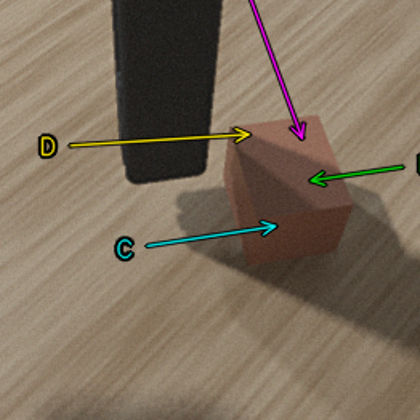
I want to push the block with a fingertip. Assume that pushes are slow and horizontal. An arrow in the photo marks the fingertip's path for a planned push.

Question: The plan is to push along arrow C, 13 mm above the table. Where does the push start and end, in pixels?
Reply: From [147, 245] to [275, 226]

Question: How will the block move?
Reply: It slides, and turns counterclockwise by about 30° (seen from above).
